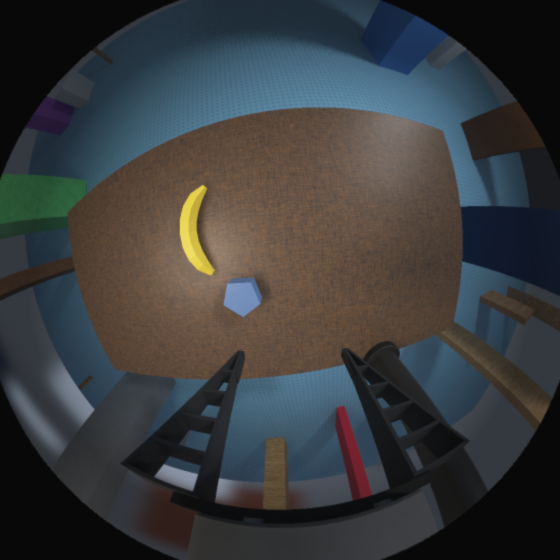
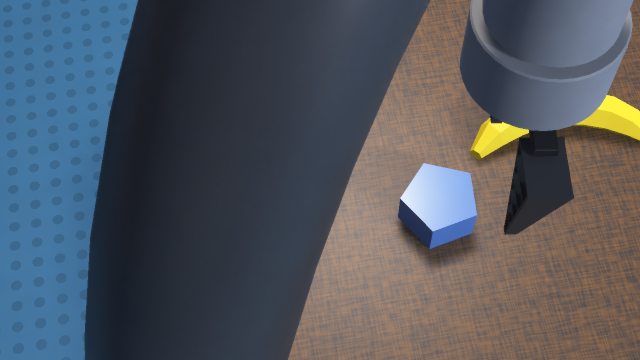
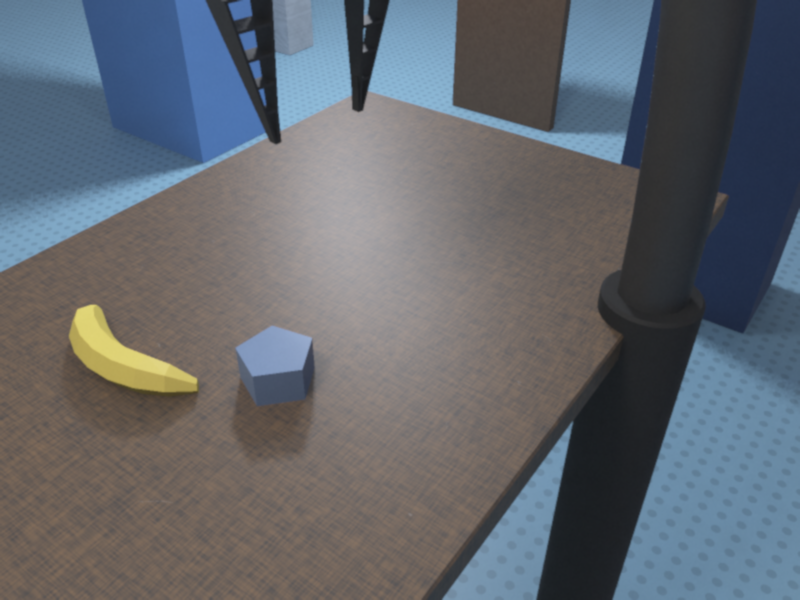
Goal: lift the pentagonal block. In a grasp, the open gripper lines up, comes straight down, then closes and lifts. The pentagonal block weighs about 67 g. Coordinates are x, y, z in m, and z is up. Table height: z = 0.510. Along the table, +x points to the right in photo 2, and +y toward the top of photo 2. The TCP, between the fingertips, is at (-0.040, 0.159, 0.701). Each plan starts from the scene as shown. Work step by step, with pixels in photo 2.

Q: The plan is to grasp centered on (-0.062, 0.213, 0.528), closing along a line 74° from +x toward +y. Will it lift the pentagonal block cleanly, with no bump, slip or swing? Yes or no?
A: Open fingertips: (425, 262) and (444, 183)
Their height above the table: 0.018 m
Way in: a finger hits the pentagonal block at (450, 175).
Answer: No

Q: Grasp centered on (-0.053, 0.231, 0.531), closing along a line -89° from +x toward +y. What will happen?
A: Open fingertips: (441, 160) and (449, 240)
Their height above the table: 0.021 m
Way in: clear.
The fingers overlap it by 0.011 m from their tips.
Width at the pads: 0.051 m
Once gripped, the pads press on it about 20° from head-on.
Weight: about 67 g
Center of mass: (438, 205), 0.005 m horizontally from the middle of where it's gripped
The pads can hold that.
Answer: It's held firmly, and lifts cleanly.

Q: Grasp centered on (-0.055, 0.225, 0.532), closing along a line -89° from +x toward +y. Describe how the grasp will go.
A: Open fingertips: (439, 166) and (446, 246)
Their height above the table: 0.022 m
Way in: clear.
The fingers overlap it by 0.009 m from their tips.
Width at the pads: 0.053 m
Once gripped, the pads press on it about 20° from head-on.
Weight: about 67 g
Center of mass: (438, 205), 0.003 m horizontally from the middle of where it's gripped
The pads can hold that.
Answer: It's held firmly, and lifts cleanly.
